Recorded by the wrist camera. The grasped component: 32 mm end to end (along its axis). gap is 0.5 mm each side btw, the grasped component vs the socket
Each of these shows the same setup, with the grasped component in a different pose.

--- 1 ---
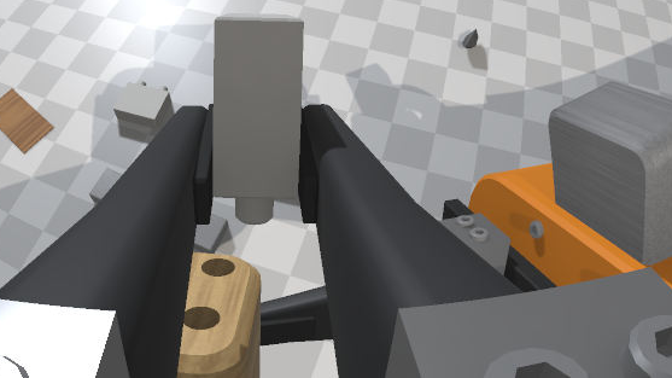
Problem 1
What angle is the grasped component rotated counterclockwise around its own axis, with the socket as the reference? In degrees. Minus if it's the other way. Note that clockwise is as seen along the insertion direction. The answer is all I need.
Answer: 7
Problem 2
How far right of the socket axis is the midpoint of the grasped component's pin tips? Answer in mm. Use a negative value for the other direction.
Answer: 8.3
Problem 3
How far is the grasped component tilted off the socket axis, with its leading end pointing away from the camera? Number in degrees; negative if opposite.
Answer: -6
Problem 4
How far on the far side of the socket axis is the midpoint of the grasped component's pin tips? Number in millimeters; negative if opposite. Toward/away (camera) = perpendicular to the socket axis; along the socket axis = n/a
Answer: -3.5
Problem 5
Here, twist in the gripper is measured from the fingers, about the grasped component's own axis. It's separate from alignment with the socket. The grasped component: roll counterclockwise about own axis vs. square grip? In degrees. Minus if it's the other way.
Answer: 0
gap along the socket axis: 22.0 mm

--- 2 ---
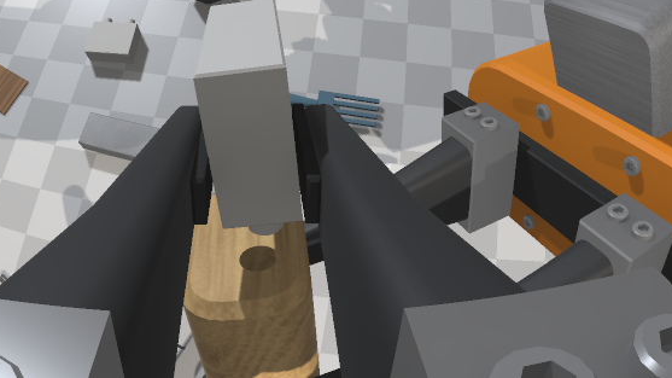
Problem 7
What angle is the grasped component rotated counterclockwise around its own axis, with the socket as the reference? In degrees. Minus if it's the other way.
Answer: 0
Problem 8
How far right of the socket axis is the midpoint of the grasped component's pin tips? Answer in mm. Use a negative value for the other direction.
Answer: 2.3
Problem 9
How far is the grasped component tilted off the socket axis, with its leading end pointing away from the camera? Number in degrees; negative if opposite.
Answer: 0
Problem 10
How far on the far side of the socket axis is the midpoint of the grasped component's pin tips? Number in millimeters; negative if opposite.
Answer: -3.9
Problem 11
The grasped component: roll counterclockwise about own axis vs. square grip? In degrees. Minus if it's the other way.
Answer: 0
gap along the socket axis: 10.3 mm

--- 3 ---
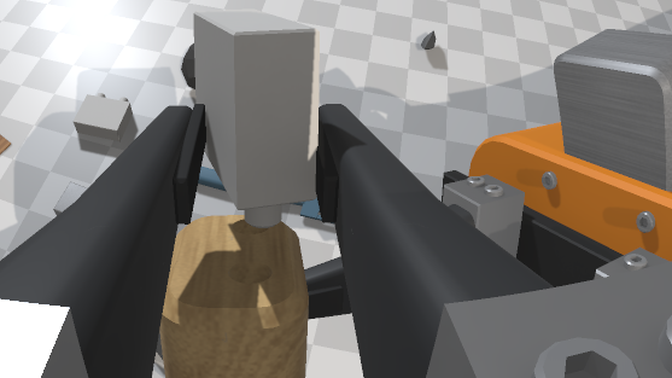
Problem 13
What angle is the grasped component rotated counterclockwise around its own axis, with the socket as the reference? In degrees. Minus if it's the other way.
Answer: 16
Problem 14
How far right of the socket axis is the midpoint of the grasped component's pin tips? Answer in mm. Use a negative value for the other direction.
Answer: -0.1
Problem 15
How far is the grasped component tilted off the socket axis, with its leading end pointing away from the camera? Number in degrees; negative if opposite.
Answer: 2
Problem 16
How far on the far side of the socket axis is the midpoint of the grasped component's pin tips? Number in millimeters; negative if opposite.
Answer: 2.6
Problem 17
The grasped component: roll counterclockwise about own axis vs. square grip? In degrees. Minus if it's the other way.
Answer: 16
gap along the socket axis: 8.2 mm

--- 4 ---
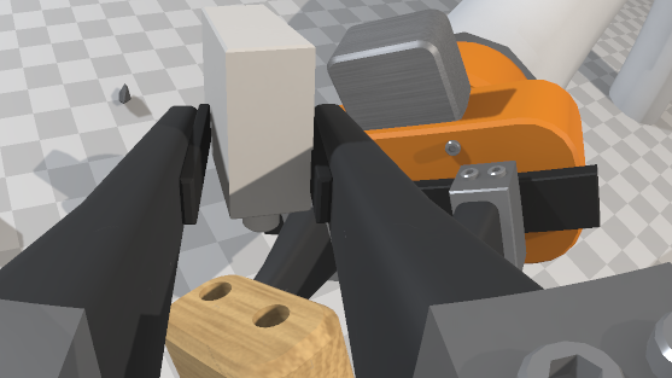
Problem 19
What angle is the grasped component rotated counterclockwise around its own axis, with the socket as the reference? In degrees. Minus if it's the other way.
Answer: -31
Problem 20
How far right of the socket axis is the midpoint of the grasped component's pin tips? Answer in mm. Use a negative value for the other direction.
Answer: 7.7
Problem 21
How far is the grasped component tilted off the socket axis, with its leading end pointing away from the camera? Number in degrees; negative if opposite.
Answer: 10
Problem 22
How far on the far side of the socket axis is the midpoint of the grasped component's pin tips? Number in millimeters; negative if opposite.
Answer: -1.9
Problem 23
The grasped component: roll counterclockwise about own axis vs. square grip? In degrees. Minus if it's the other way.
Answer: 11
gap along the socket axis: 21.5 mm

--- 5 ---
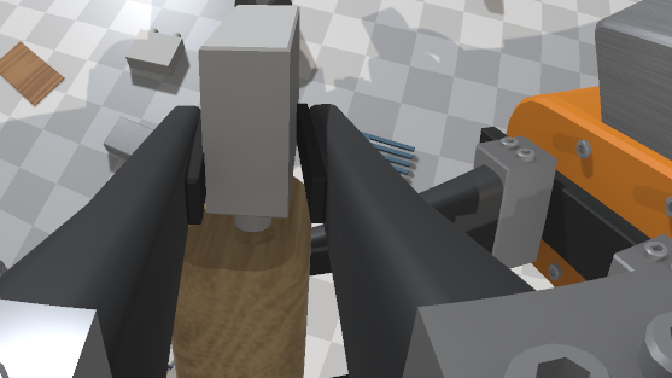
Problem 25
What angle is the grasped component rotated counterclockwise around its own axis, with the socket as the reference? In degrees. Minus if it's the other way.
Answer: 0
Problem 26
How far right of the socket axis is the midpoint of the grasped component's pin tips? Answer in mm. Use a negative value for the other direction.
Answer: -0.2
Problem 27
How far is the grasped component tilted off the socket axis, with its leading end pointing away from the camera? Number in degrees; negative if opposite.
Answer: 0
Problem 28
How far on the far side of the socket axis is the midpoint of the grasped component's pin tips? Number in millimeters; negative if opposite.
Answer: 0.4
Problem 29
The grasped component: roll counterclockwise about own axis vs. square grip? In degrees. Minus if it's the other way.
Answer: -7
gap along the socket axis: 1.3 mm

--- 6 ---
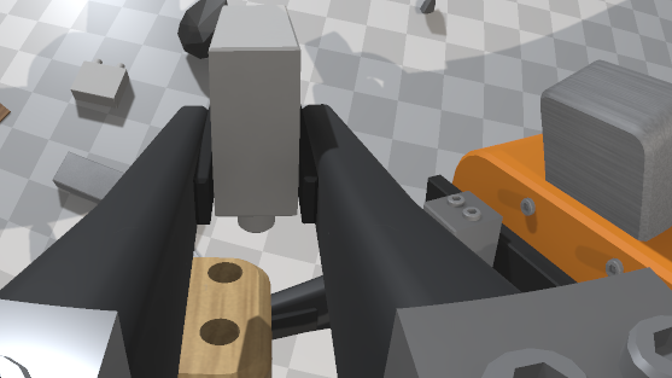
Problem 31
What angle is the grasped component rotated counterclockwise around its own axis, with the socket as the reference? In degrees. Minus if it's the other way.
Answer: 1
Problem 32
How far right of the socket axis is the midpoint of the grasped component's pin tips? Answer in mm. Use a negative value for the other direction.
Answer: 6.6
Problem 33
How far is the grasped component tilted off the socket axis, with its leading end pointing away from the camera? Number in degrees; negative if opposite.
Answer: 0
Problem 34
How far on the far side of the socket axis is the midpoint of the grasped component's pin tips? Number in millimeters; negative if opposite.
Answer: 4.3
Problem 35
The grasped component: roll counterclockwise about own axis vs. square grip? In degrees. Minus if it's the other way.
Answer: 0
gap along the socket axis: 20.0 mm

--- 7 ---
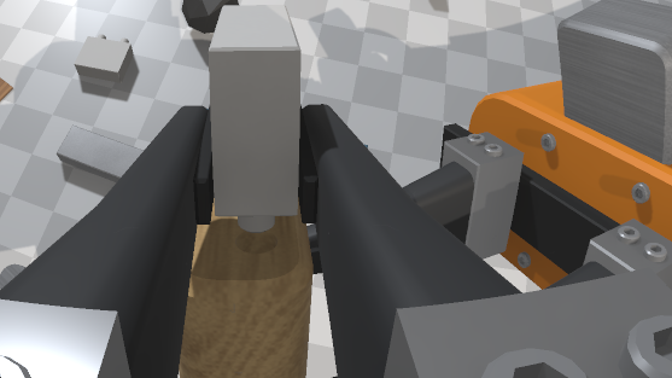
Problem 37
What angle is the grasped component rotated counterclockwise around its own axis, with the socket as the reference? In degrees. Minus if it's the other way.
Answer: 0
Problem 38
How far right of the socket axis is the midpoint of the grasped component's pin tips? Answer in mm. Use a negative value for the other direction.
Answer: 0.0
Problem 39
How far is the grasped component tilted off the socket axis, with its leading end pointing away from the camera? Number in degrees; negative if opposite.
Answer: 0
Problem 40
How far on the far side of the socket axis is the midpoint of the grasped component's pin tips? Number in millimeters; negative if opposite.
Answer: 0.0
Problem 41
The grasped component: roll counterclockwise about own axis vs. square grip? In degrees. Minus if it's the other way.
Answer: 0
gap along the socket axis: 3.3 mm

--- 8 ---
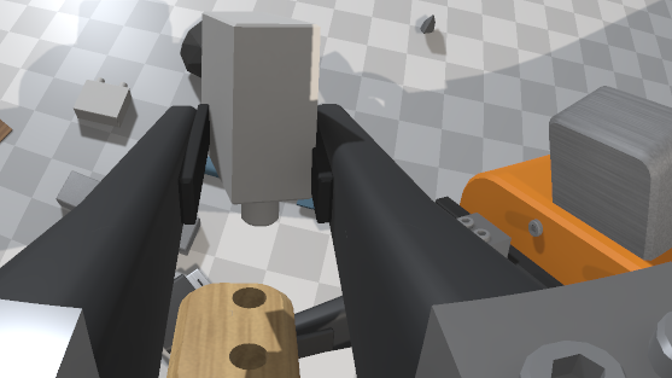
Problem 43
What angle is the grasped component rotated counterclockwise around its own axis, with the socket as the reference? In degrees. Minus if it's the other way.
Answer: 13
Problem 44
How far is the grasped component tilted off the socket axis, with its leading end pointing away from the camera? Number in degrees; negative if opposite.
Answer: -6
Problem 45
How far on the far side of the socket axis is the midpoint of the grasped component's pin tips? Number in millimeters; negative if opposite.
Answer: 2.7
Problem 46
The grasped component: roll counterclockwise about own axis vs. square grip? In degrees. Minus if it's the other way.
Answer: 13
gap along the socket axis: 26.9 mm
